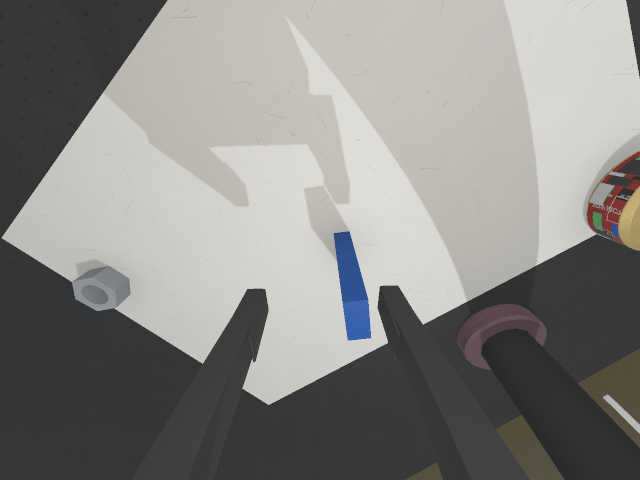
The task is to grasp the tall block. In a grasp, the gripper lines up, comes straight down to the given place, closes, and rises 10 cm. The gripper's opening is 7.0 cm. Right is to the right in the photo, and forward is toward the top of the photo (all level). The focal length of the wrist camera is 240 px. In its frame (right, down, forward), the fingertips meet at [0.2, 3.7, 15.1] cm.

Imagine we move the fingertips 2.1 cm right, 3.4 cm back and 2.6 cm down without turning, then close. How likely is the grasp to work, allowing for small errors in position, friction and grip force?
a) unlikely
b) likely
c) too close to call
b

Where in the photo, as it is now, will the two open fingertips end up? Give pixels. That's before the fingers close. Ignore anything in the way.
[304, 311] and [393, 309]
